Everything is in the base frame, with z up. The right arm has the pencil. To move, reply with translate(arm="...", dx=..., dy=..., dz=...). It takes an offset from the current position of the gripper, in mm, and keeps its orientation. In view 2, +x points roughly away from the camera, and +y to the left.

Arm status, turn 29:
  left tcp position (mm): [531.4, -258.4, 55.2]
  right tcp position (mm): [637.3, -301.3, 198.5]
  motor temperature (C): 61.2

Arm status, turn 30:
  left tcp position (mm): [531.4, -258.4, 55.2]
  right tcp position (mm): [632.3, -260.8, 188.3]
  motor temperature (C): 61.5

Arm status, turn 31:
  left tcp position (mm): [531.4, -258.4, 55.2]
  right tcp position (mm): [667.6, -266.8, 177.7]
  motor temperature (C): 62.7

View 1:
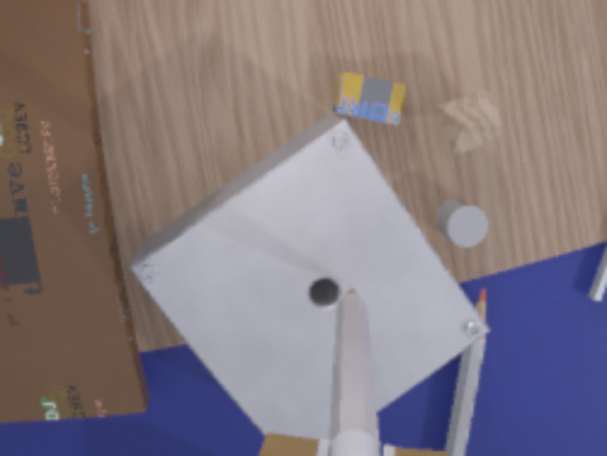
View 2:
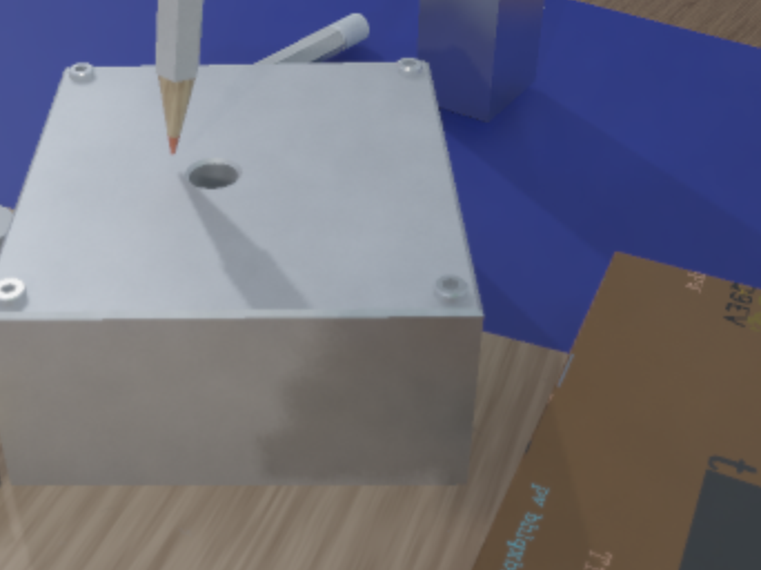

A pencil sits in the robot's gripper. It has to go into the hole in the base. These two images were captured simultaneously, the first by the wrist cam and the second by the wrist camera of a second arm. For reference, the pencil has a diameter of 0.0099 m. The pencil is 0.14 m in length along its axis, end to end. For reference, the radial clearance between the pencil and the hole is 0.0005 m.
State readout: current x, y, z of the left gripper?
[531.4, -258.4, 55.2]
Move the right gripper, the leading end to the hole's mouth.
translate(arm="right", dx=-3.6, dy=-9.1, dz=-2.9)
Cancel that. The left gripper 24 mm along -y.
translate(arm="left", dx=0.0, dy=-24.0, dz=0.0)
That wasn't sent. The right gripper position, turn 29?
[637.3, -301.3, 198.5]
